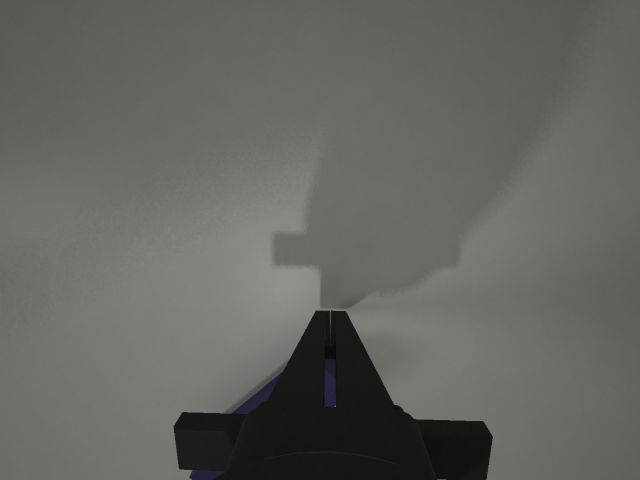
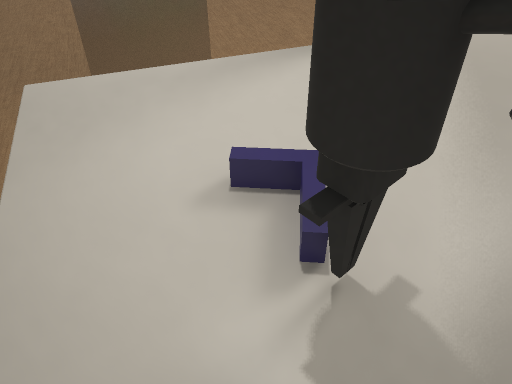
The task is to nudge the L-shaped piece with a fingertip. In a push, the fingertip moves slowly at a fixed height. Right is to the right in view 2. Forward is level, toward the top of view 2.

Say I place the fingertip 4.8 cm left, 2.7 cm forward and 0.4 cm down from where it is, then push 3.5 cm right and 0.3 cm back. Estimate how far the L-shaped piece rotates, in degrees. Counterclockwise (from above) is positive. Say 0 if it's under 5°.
19
